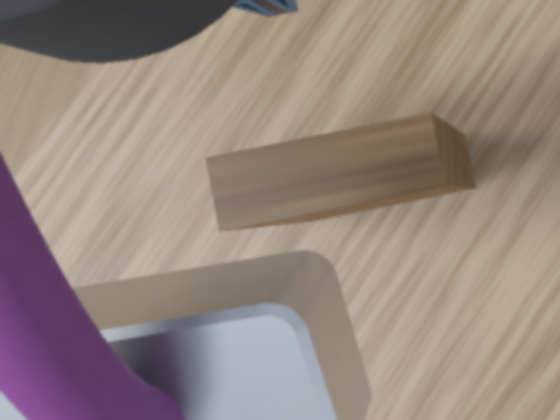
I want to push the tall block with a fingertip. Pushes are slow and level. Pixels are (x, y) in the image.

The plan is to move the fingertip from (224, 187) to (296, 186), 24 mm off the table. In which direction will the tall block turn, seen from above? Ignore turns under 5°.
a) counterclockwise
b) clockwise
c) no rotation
c
